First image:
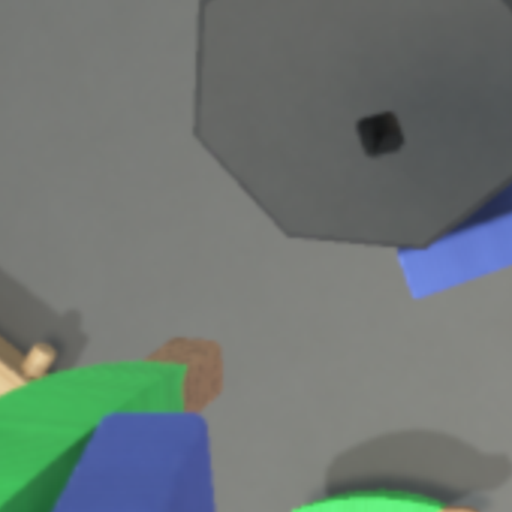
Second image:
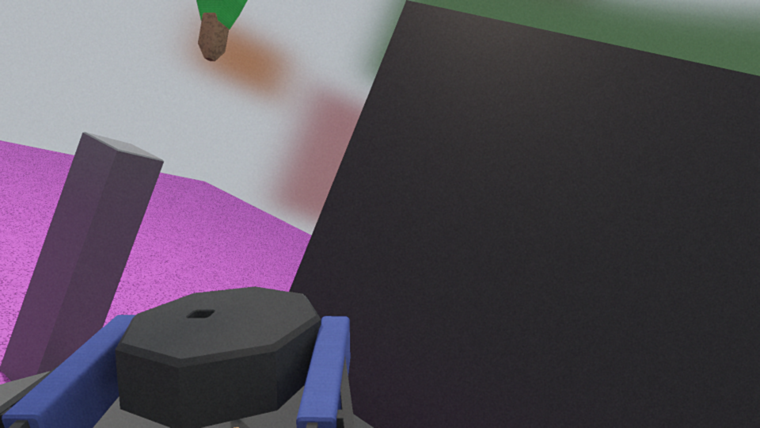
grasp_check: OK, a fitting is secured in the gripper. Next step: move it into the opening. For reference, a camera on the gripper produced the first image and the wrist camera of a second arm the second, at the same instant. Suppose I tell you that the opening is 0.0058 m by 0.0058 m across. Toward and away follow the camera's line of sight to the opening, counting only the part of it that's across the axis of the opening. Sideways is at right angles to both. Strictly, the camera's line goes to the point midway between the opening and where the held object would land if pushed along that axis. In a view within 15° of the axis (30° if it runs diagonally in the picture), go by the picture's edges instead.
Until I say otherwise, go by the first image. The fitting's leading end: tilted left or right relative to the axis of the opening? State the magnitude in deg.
right, 12°
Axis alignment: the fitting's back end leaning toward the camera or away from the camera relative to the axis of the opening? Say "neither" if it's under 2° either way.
neither
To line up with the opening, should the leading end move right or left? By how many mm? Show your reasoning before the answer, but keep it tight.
Leading end at [210, 354], opening at [380, 134]
Gap along the axis ≈ 68.8 mm
Pushed straight in, it lands at [339, 121]
Its miss has a component of 42.8 px left
Scale that way ≈ 7.12 px/mm
Offset = 42.8 / 7.12 = 6.0 mm
Final answer: right, 6.0 mm
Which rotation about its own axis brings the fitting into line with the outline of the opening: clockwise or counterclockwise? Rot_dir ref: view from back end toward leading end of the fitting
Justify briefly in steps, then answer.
Across its leading end, its midline runs from [210, 342] to [210, 365]
Matched to the opening, that would run from [207, 343] to [213, 364]
So it's rolled about 17° clockwise
Final answer: counterclockwise
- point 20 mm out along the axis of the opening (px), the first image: [357, 186]
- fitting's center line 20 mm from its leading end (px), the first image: [103, 443]
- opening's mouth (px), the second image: [200, 313]
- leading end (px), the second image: [209, 59]
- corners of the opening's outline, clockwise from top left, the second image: [185, 317], [195, 309], [215, 310], [206, 317]
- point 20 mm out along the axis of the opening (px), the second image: [197, 242]
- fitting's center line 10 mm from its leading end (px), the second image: [215, 22]
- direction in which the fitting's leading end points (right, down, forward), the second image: [-0.16, 0.99, -0.01]
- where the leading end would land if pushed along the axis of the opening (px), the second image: [220, 307]
